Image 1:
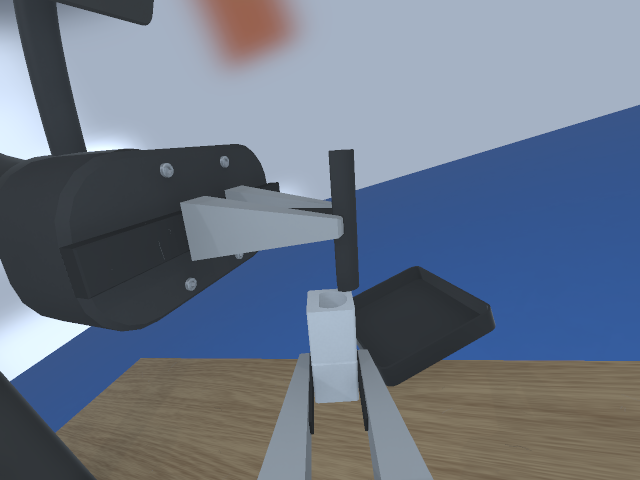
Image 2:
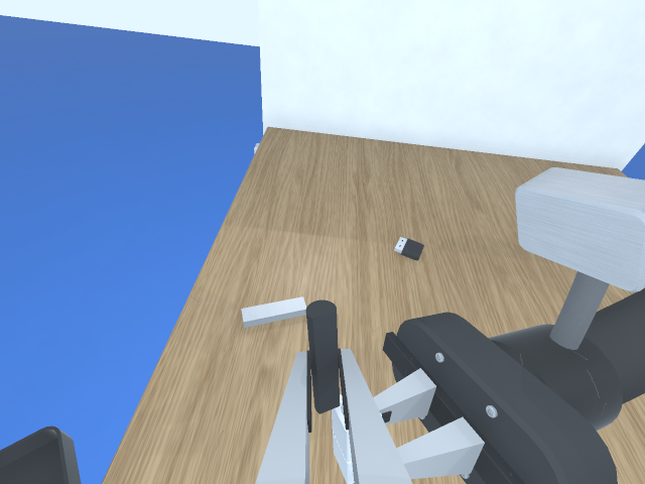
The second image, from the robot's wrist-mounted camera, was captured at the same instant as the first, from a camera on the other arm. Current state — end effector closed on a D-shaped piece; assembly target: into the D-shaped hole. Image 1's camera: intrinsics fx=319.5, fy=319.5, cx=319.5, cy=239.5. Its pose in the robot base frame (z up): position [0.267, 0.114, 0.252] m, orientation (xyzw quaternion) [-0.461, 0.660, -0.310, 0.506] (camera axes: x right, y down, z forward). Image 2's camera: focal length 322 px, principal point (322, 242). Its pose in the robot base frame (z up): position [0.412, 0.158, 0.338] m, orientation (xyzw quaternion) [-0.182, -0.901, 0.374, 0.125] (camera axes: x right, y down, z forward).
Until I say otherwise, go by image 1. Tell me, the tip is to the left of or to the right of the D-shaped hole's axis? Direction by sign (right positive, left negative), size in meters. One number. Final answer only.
0.006
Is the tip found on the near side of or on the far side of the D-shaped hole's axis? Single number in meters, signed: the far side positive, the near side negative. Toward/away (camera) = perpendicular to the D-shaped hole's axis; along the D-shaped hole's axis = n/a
0.010
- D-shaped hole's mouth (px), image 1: (329, 299)
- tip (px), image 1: (345, 285)
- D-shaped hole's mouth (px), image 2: (355, 407)
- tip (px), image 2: (327, 404)
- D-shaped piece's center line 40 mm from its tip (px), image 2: (322, 331)
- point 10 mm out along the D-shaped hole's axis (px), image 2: (355, 391)
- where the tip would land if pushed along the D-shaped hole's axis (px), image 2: (327, 404)
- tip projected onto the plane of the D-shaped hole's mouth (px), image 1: (345, 285)
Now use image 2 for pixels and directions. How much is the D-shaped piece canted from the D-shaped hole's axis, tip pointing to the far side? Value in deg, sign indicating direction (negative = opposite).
0
